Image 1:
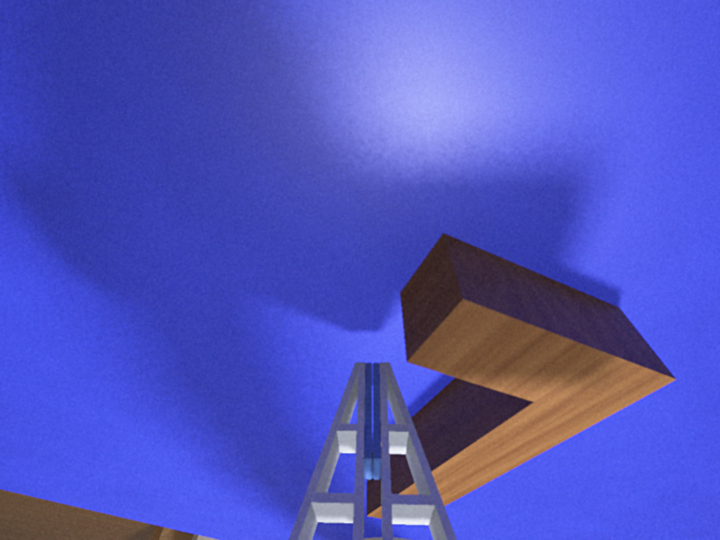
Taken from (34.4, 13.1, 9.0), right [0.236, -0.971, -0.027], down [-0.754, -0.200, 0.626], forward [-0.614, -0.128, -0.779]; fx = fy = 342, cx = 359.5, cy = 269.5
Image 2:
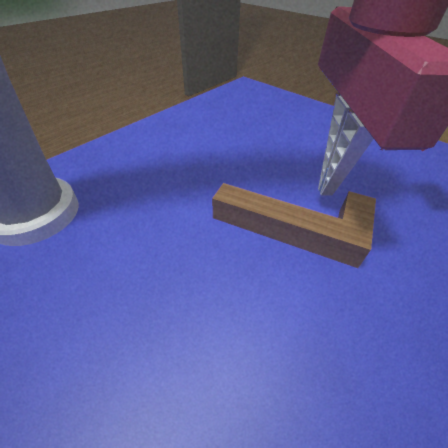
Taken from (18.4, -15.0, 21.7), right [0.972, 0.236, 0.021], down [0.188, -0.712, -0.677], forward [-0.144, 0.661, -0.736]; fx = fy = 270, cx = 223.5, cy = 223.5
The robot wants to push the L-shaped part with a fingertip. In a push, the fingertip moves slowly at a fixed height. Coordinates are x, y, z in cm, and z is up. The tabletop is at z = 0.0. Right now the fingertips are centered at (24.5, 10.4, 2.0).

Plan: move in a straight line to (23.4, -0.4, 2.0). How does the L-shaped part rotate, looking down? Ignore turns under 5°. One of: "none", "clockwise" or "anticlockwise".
clockwise

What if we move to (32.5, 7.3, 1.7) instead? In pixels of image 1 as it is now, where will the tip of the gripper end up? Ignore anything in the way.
(601, 180)

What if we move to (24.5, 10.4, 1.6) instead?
(372, 364)

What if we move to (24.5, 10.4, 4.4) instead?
(372, 443)

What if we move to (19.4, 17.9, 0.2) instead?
(183, 376)

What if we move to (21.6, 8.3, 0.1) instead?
(402, 380)

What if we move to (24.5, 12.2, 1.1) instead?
(324, 344)
